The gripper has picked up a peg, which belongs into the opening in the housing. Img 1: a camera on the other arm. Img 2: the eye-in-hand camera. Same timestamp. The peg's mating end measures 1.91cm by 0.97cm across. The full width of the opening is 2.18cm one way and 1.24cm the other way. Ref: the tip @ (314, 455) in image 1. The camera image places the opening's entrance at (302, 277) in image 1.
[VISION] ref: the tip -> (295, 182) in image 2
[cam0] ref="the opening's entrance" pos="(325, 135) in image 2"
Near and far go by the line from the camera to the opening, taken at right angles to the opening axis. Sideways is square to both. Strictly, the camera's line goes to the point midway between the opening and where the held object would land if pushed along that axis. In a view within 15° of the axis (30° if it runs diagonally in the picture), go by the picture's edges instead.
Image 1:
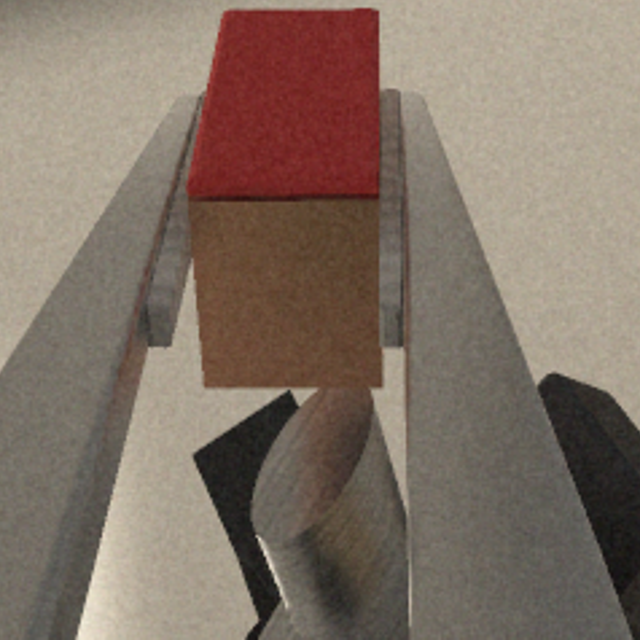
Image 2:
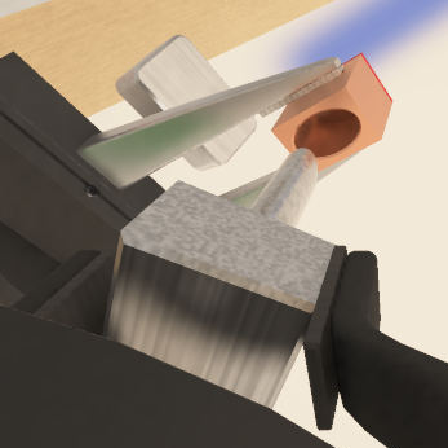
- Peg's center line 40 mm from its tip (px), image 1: (373, 628)
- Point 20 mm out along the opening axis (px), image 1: (309, 419)
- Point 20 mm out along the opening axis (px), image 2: (306, 175)
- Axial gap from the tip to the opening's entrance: 22 mm
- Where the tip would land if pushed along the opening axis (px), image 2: (317, 137)
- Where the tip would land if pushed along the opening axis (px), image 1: (305, 297)
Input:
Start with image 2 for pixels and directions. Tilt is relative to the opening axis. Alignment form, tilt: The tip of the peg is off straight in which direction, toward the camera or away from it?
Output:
The tip is off straight by 13.4° away from the camera.
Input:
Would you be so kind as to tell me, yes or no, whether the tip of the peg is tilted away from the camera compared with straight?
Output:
Yes
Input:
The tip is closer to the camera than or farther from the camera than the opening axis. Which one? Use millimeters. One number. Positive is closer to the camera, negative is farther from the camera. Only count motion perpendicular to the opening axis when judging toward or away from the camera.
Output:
-2
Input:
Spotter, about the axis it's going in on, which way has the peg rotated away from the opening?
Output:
Counterclockwise
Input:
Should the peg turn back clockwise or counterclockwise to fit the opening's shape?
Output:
clockwise
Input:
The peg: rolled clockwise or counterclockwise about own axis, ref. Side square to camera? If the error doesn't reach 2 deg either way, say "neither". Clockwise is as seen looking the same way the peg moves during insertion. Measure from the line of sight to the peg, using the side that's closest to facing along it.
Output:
Counterclockwise
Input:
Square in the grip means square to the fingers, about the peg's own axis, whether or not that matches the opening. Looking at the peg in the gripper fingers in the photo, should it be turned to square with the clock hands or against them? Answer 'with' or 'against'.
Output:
against
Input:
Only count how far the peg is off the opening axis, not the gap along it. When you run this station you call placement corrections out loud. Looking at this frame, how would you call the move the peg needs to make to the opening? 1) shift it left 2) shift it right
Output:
2
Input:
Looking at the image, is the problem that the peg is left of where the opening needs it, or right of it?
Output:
It's left of it.
